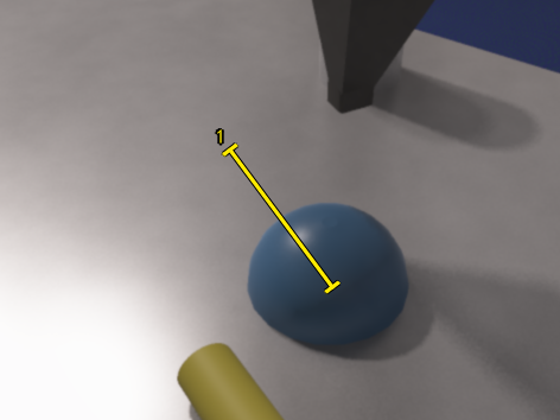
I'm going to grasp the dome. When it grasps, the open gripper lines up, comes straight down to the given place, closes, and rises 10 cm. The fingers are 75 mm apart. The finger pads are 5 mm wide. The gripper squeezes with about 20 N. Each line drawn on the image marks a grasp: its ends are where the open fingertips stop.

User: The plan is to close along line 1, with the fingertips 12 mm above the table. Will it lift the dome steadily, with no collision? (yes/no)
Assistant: no
